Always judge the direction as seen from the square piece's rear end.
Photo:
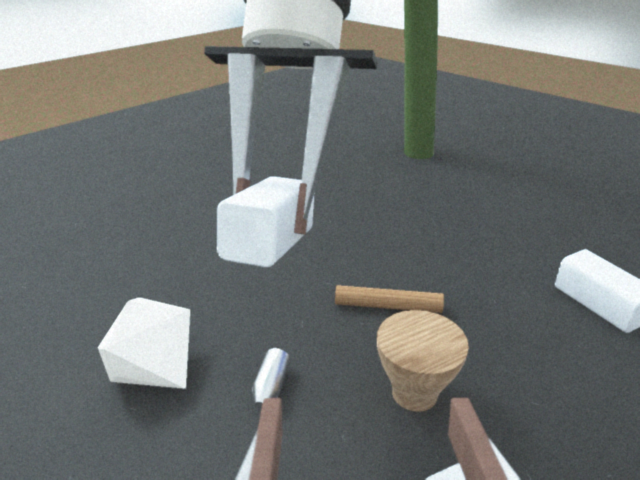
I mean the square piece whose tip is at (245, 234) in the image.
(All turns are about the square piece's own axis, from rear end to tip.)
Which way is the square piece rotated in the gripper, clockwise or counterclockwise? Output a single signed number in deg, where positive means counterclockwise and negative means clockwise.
+2.0
